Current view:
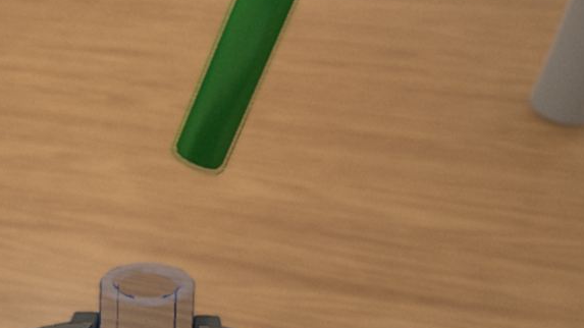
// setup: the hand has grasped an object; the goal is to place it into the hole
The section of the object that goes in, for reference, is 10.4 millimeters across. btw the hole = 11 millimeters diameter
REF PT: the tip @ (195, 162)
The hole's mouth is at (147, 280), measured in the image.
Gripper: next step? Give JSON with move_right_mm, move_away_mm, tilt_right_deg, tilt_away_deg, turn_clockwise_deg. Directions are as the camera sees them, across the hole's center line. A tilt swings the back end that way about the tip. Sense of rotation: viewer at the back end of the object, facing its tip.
{"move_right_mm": -8.1, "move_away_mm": 2.5, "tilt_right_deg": -20, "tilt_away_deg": 7, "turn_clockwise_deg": 0}
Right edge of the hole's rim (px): (177, 281)
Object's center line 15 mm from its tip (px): (228, 84)
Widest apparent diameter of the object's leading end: 53 px
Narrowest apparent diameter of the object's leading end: 16 px
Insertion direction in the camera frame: [-0.03, 1.00, 0.09]
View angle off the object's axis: 73°
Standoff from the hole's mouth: 23.2 mm
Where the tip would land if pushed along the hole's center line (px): (191, 288)
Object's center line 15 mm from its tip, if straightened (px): (198, 77)
